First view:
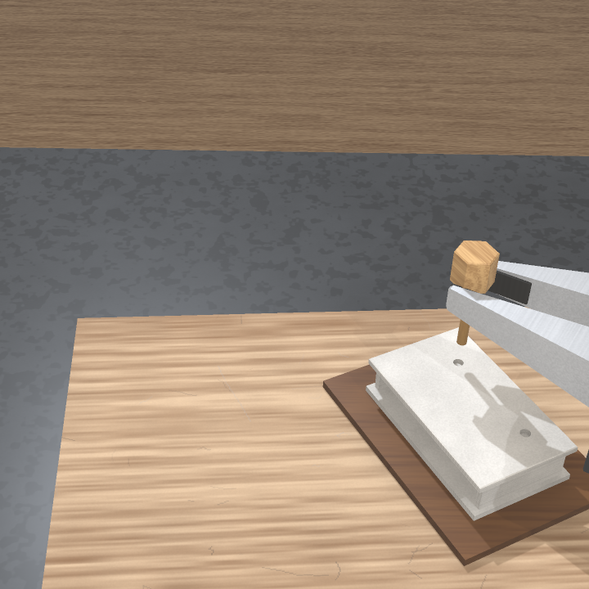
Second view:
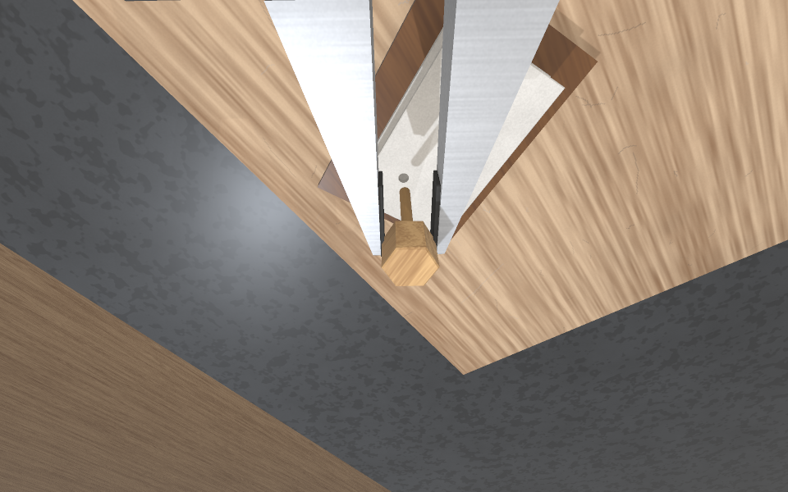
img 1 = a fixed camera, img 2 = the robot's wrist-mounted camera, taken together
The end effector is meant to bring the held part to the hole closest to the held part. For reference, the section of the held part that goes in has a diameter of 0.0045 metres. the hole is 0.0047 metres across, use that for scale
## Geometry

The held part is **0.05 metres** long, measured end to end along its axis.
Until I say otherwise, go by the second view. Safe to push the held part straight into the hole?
Yes. It's lined up and straight, so push it straight in.
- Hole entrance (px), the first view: (458, 362)
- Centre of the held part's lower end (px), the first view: (461, 342)
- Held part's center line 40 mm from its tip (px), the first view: (473, 270)
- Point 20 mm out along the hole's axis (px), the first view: (464, 328)
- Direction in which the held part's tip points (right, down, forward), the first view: [-0.03, 0.78, 0.63]
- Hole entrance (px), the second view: (403, 178)
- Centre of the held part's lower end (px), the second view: (404, 191)
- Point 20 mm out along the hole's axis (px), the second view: (405, 201)
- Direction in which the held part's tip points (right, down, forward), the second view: [-0.02, -0.60, 0.80]
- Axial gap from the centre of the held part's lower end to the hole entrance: 12.2 mm
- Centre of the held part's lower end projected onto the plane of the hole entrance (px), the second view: (403, 178)
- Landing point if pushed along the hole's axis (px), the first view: (458, 362)
